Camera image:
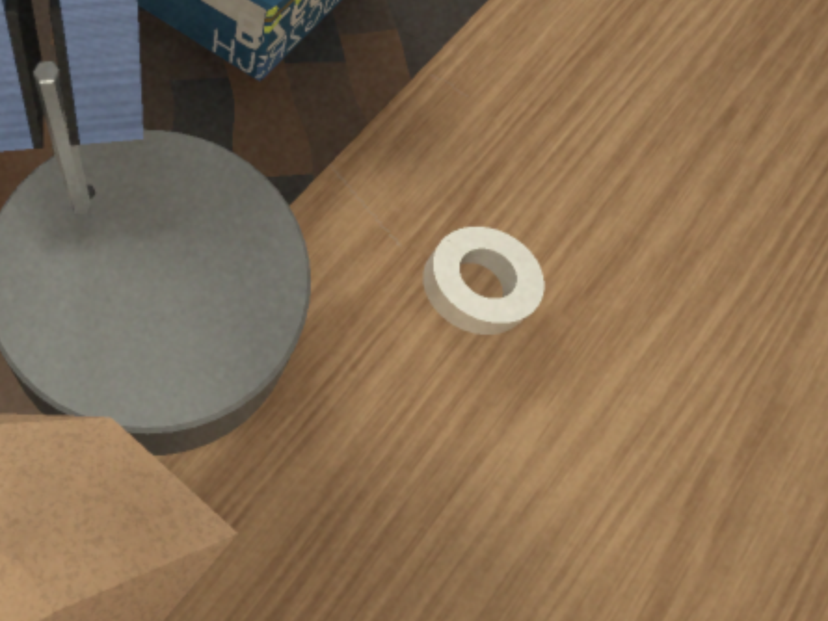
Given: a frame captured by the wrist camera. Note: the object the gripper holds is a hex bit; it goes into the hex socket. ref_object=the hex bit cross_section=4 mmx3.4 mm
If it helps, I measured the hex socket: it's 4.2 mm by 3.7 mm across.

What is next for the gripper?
Swing the hex bit's upper end 5° to the far side, pivoting on its leading end. Roll it 11° clockwise, as seen from its upper end. Shift the hex bit 1.4 mm right and 3.7 mm to the far side. Then slide it straight in.
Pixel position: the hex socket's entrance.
(85, 192)
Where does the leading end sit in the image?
(80, 205)
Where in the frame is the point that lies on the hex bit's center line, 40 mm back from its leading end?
(52, 94)
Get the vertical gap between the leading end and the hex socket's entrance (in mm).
1.7 mm
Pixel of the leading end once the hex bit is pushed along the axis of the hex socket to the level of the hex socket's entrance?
(81, 210)
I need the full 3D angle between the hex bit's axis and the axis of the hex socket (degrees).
5°
